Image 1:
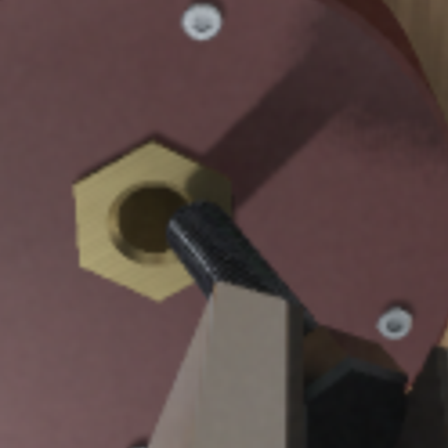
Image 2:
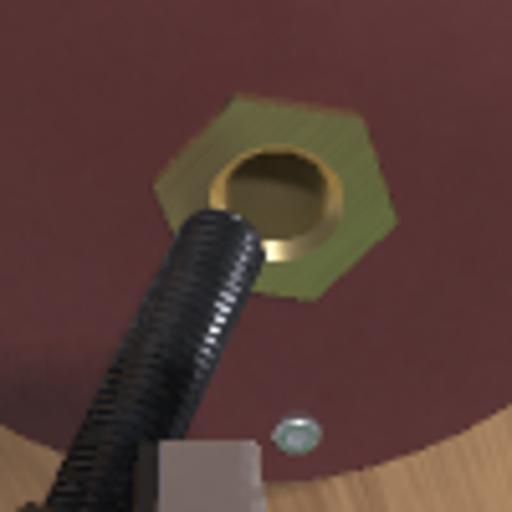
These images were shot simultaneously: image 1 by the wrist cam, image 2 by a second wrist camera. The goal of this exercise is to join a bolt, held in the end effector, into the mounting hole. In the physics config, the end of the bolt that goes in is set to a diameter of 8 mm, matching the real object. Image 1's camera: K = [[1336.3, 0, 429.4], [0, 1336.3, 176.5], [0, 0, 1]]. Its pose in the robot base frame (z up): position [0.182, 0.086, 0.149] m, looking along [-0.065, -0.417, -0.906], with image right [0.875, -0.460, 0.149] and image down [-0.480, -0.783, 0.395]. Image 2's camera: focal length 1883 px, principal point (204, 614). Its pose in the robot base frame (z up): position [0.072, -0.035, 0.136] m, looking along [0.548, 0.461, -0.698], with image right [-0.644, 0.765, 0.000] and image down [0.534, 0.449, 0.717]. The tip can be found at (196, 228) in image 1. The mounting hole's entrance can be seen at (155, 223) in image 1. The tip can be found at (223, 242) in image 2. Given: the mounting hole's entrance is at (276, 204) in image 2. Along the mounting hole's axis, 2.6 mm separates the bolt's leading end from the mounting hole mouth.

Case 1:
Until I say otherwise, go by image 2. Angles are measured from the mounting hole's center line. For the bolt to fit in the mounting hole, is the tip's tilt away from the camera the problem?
No
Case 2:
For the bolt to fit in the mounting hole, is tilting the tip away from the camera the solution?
Yes
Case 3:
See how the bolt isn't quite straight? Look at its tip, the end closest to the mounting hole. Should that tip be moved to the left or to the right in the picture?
Left
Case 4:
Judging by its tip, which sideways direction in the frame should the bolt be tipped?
Left
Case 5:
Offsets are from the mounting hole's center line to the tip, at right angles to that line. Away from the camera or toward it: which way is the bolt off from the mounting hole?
away
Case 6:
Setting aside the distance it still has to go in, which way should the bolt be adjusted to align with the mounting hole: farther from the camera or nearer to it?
Nearer
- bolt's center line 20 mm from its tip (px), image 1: (255, 303)
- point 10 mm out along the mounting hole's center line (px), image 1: (152, 260)
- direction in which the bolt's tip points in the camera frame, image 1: [-0.46, -0.38, 0.80]
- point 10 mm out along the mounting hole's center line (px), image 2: (279, 273)
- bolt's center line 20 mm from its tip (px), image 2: (147, 400)
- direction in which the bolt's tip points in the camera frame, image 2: [0.31, -0.75, 0.59]
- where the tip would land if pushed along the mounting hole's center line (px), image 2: (222, 225)
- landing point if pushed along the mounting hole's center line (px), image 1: (197, 219)
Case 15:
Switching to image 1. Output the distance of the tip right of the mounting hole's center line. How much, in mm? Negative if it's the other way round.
5.0
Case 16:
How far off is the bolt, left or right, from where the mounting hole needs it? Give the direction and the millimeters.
5.0 mm right
